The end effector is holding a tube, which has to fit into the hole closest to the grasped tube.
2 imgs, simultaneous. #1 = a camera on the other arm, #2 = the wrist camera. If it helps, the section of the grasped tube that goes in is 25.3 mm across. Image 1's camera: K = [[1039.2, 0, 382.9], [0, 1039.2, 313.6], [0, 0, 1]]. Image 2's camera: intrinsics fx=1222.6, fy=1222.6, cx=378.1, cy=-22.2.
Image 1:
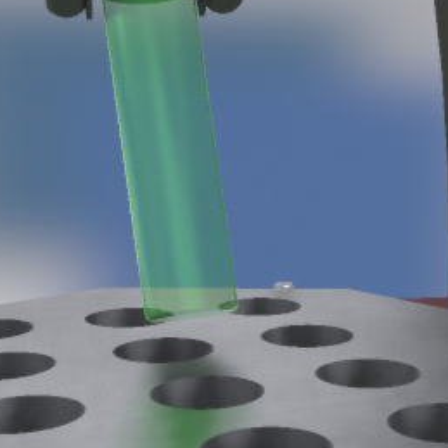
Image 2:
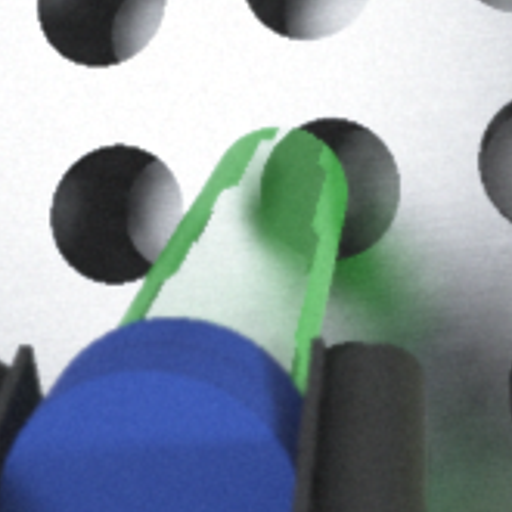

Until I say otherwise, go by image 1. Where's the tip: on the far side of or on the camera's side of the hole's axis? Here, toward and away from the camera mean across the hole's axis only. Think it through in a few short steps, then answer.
Tip at [192, 316], hole at [163, 349]
Gap along the axis ≈ 8.8 mm
Pushed straight in, it lands at [193, 347]
Its miss has a component of 1.6 px away from the camera
Scale that way ≈ 0.92 px/mm
Offset = 1.6 / 0.92 = 1.7 mm
=> far side
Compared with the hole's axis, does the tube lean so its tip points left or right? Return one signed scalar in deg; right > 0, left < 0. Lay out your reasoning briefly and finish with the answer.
Tip at [192, 316]
50 mm back along its center line: [167, 137]
If it were straight, that would be at [187, 131]
The difference has a component of 19.9 px left
At about 3.78 px/mm, that's 19.9 / 3.78 = 5.3 mm
Its rear end leans asin(5.3 / 50) = 6° that way, so its tip points right
=> 6
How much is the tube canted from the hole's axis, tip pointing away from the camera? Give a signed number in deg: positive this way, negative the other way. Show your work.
If it were straight, the tube would be seen about 77° from end-on
It's seen about 94° from end-on
Its rear end leans 94 - 77 = 17° away from the camera, so its tip points towards the camera
=> -17
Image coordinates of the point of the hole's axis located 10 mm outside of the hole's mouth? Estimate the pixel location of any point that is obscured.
[162, 313]
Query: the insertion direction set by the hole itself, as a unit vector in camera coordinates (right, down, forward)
[-0.02, 0.97, 0.22]
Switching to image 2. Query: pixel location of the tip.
[279, 190]
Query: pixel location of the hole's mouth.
[330, 187]
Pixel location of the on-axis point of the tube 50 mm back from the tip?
[238, 295]
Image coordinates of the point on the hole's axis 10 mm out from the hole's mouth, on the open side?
[322, 187]
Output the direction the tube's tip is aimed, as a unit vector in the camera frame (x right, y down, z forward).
[0.04, -0.13, 0.99]
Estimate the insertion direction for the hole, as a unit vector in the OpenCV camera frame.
[0.11, 0.18, 0.98]
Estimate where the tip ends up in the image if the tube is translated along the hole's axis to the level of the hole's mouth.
[287, 191]
